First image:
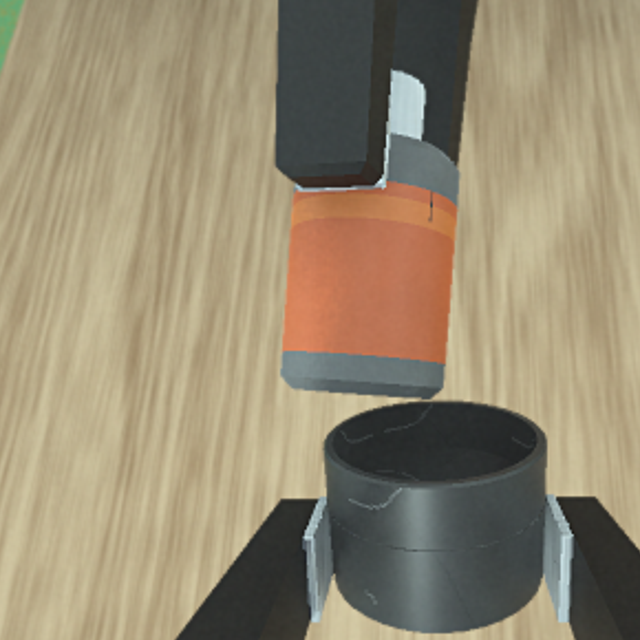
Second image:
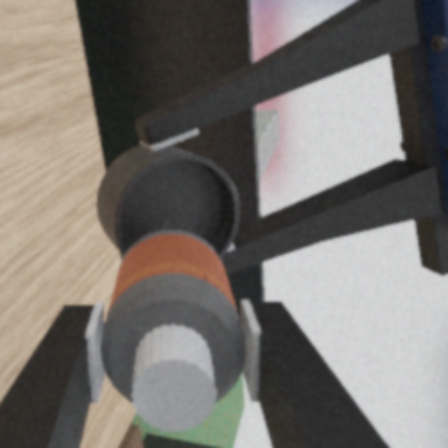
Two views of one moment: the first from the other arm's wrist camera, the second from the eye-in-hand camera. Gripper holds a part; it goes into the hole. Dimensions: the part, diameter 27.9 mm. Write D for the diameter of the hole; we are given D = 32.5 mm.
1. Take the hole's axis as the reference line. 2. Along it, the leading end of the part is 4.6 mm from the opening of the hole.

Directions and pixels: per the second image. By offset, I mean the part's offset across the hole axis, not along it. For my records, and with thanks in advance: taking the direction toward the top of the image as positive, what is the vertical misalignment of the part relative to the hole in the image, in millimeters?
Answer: -14.3 mm
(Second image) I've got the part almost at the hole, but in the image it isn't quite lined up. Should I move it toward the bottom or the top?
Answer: top
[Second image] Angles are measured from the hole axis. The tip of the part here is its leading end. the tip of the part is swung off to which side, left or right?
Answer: right
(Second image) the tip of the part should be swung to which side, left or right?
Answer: left
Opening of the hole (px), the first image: (433,435)
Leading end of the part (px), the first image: (361,393)
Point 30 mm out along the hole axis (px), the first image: (428,243)
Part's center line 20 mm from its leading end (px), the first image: (370,277)
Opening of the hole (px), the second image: (179,220)
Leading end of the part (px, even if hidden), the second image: (171,278)
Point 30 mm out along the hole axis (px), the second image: (229,255)
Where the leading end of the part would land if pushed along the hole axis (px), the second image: (165,272)
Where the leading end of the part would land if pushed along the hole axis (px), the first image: (363,418)
